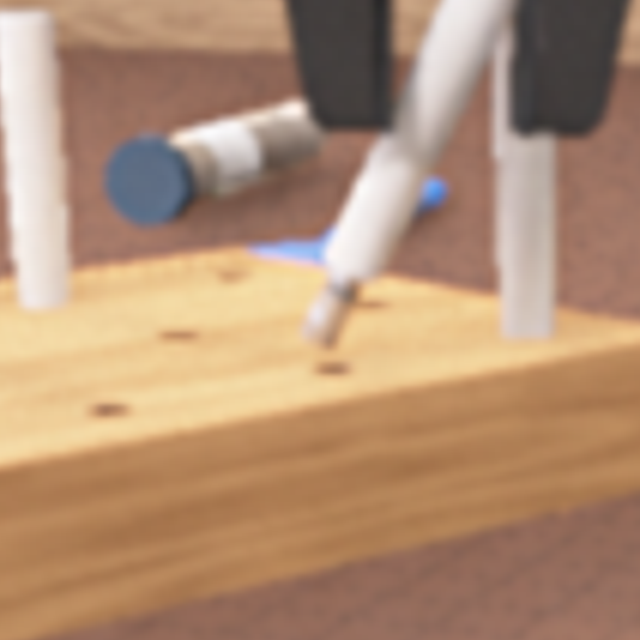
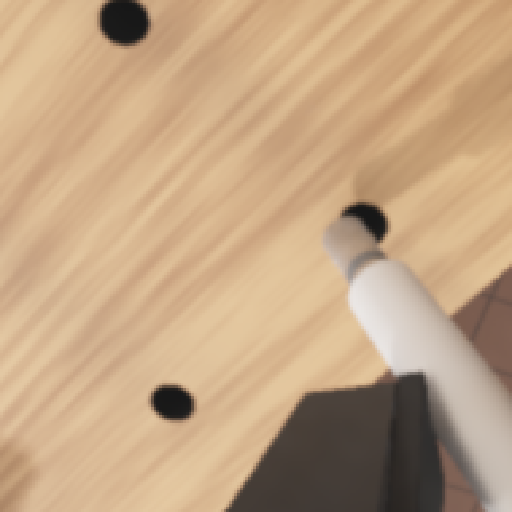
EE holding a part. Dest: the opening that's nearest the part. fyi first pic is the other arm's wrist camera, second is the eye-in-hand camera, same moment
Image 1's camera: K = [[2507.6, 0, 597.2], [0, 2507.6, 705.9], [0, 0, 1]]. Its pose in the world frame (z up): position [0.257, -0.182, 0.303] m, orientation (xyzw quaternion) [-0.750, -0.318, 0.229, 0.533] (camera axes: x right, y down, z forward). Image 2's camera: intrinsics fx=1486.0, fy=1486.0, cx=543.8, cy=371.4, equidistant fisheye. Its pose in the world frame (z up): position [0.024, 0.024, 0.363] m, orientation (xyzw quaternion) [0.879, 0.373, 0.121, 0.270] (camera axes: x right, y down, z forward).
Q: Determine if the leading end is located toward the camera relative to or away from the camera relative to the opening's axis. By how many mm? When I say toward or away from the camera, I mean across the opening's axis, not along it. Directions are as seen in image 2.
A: 0.3 mm toward
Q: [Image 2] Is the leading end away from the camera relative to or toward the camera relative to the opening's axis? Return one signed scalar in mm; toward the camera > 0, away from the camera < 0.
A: +0.3
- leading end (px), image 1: (317, 340)
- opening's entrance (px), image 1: (332, 369)
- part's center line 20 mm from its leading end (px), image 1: (402, 164)
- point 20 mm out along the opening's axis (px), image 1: (324, 168)
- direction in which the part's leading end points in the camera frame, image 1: [-0.46, 0.80, 0.39]
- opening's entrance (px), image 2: (363, 225)
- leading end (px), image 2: (342, 235)
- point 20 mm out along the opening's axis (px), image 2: (338, 356)
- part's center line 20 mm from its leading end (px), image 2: (443, 374)
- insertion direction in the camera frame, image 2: [-0.01, -0.56, 0.83]
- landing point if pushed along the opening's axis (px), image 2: (346, 218)
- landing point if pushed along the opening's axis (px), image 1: (319, 368)
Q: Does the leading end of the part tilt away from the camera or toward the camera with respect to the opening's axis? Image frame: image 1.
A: away
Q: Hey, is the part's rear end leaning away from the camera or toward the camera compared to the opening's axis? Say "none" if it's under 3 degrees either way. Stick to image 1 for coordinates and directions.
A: toward
